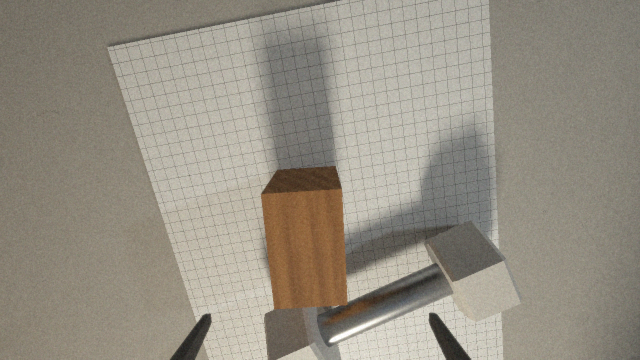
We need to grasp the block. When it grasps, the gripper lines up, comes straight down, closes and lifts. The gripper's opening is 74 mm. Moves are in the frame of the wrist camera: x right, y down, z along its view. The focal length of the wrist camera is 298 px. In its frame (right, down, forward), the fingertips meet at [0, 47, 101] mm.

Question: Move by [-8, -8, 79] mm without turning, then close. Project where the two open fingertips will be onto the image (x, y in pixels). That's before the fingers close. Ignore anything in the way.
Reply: [245, 244] and [368, 244]

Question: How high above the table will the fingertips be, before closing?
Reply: 61 mm

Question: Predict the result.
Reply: It's held firmly, and lifts cleanly.

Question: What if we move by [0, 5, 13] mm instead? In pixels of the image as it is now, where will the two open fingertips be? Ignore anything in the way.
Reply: [223, 314] and [416, 313]

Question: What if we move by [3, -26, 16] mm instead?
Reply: [234, 232] and [422, 231]
